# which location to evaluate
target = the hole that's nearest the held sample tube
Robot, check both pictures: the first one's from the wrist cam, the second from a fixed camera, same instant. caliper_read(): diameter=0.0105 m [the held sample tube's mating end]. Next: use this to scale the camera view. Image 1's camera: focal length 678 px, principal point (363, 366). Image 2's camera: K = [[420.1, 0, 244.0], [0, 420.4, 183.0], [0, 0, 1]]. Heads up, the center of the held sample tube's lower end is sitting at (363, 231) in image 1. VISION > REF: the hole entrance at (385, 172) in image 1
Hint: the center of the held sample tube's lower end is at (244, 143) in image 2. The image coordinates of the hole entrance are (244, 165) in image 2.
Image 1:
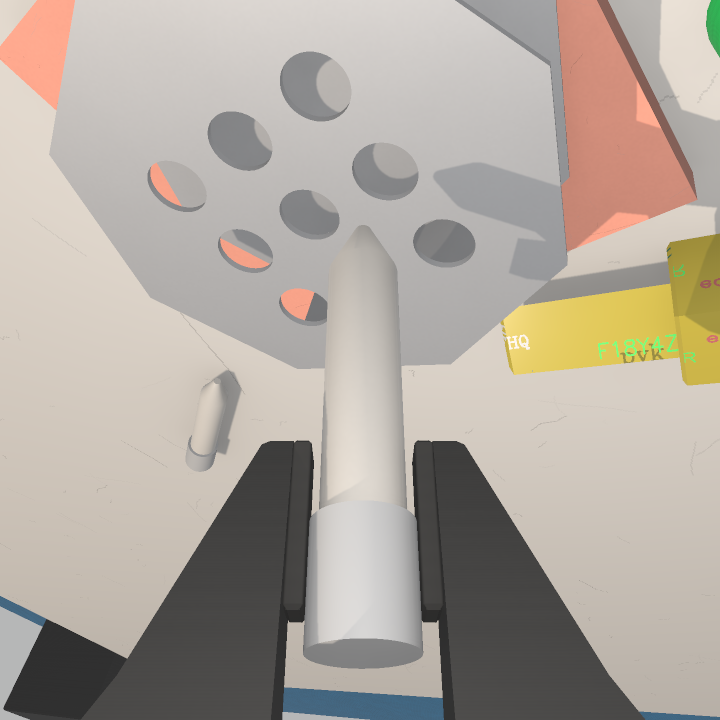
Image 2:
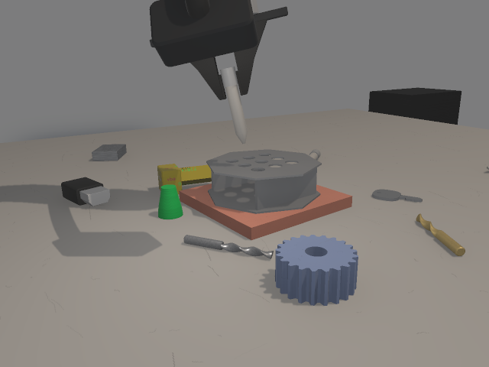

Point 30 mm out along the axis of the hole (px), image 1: (350, 286)
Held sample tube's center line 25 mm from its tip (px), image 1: (363, 354)
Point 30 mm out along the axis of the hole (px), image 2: (243, 131)
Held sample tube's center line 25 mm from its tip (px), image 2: (237, 115)
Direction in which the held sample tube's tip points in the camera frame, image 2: [0.22, 0.95, 0.25]
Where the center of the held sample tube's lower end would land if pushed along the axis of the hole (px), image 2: (244, 165)
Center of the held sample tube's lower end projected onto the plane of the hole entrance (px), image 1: (385, 158)
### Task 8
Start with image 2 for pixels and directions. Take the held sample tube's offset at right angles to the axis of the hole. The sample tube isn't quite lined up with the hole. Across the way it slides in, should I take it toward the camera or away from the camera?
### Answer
away
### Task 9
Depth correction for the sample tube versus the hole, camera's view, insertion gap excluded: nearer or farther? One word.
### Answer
farther
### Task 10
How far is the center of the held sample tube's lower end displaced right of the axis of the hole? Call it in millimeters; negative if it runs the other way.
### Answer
-0.1
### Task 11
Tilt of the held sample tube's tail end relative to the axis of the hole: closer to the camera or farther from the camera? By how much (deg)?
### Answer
3 degrees farther
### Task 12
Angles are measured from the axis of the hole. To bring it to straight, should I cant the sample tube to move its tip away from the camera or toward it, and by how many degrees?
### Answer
Tip away from the camera, 3°
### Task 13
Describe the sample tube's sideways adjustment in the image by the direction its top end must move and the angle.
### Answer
Right, 11°
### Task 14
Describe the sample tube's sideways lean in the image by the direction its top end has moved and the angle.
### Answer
Left, 11°
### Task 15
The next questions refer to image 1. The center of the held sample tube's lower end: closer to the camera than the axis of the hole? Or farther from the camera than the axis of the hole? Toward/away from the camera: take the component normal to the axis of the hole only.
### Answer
Closer
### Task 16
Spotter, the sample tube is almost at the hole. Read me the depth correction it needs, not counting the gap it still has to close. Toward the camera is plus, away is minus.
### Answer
-2.8 mm
